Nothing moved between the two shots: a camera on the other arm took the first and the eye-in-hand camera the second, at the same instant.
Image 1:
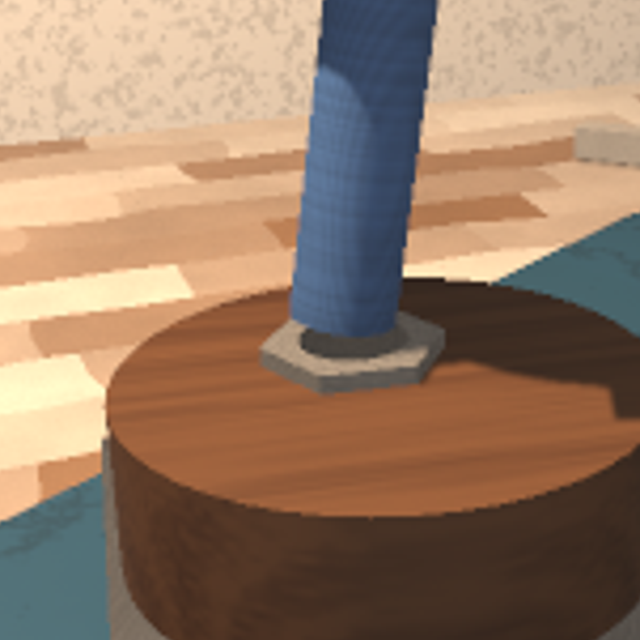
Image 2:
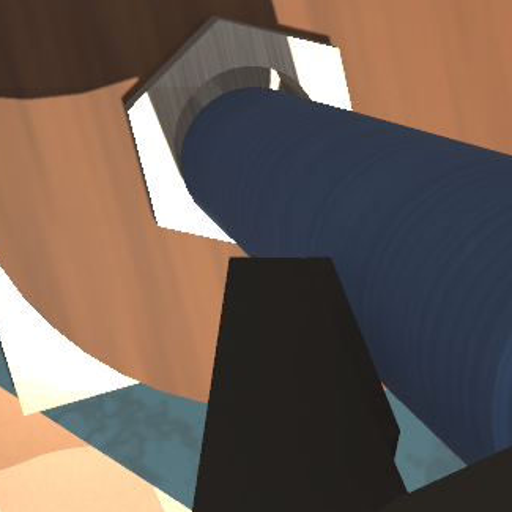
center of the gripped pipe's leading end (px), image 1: (342, 317)
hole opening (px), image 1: (353, 338)
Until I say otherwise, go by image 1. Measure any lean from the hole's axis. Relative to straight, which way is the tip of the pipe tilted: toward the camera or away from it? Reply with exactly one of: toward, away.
toward
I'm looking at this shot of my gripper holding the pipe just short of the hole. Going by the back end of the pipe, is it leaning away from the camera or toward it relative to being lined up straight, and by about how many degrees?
Away from the camera, 2.6°
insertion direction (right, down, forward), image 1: [0.00, 0.93, 0.36]
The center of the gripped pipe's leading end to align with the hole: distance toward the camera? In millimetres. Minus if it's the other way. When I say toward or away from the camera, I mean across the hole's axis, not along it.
0.3
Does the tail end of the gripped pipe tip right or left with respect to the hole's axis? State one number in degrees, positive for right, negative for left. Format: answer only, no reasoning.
8.5
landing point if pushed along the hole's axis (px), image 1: (343, 338)
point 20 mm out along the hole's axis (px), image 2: (285, 175)
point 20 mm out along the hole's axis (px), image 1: (350, 237)
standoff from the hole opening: 4.2 mm
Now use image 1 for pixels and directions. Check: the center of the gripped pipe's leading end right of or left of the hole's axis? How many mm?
left, 1.9 mm
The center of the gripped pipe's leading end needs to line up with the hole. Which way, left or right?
right
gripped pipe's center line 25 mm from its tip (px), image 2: (292, 181)
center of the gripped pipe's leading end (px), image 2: (252, 159)
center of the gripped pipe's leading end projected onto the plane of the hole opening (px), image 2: (245, 151)
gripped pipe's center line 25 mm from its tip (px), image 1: (358, 187)
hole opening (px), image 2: (247, 138)
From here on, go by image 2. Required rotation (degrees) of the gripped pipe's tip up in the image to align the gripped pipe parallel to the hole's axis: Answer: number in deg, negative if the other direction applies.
8.1
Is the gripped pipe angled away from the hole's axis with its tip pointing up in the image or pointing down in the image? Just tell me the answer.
down
